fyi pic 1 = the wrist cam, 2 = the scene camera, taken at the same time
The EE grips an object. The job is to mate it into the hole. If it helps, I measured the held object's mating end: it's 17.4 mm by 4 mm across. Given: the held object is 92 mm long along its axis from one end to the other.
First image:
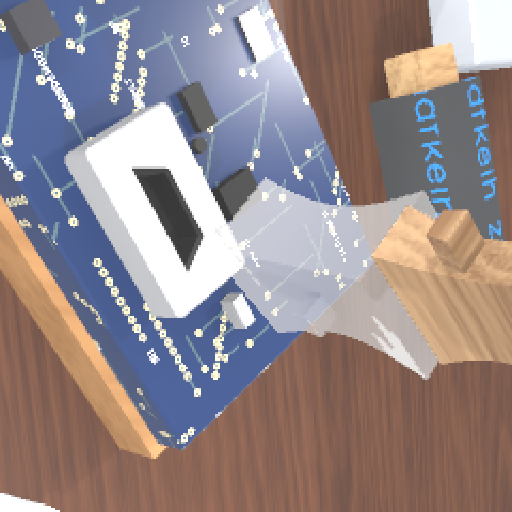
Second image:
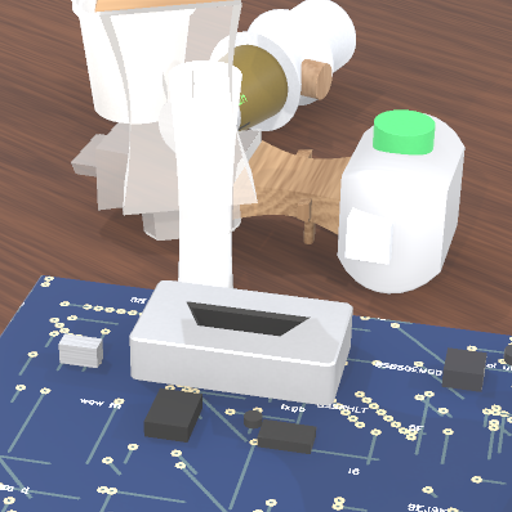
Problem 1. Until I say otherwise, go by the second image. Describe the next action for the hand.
Swing the object's back end 5° to the right and 8° toward the viewer, pivoting on its leading end. Turn it 16° clockwise, as seen from its back end. Move the object 9.0 mm to the right and 3.0 mm toward the viewer. Then push it straight in.
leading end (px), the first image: [245, 252]
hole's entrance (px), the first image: [173, 212]
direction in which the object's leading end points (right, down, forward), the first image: [-0.63, -0.22, 0.74]
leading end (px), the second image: [193, 233]
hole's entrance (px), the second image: [243, 320]
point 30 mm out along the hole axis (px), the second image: [245, 172]
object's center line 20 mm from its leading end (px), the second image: [182, 126]
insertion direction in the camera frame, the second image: [-0.03, 0.86, 0.51]
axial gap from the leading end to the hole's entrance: 16.2 mm
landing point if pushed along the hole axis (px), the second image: [193, 311]
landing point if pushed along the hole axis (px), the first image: [192, 255]
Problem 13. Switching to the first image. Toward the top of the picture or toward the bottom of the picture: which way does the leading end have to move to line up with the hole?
up
